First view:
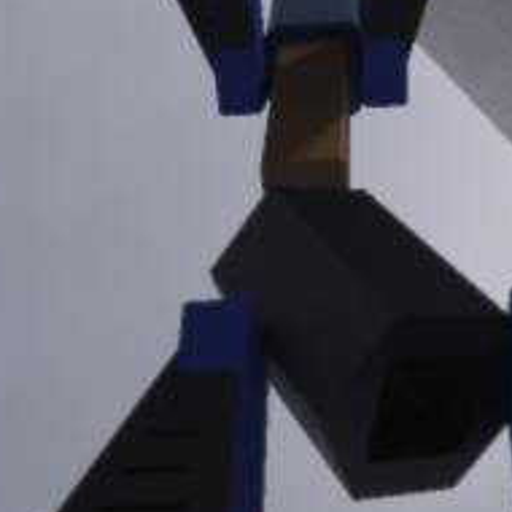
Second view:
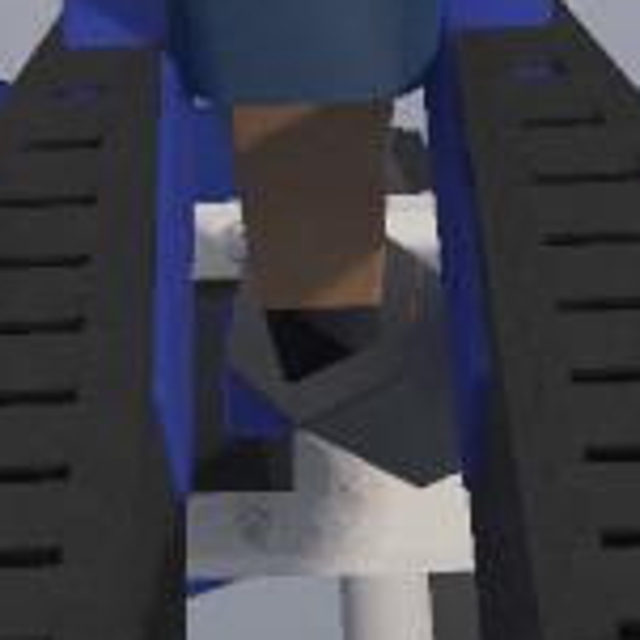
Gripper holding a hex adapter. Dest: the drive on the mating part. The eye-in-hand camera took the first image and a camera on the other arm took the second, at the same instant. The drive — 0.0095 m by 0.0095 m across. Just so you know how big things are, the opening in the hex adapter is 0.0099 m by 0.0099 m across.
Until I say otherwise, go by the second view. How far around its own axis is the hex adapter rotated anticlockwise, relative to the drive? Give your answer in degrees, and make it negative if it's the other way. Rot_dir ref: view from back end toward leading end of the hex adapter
-16
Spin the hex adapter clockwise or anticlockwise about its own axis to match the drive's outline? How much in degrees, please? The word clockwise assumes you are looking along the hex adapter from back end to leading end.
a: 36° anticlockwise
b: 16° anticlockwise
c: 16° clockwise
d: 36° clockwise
b
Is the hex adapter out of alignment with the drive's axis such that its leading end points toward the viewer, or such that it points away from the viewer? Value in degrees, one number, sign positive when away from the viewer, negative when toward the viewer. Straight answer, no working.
+1
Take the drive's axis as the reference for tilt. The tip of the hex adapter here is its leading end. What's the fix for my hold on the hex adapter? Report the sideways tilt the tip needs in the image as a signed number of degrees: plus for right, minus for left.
25°
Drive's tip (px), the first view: (305, 200)
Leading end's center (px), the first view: (302, 269)
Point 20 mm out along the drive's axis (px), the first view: (299, 295)
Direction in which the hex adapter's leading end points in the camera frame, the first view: [-0.42, -0.56, 0.71]
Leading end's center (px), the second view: (319, 311)
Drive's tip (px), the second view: (315, 248)
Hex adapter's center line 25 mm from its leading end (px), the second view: (430, 384)
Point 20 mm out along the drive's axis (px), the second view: (319, 328)
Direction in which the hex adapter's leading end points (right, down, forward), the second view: [-0.48, -0.35, -0.80]
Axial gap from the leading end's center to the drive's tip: 15.2 mm
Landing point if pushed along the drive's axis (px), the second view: (317, 249)
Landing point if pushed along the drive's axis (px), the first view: (307, 200)
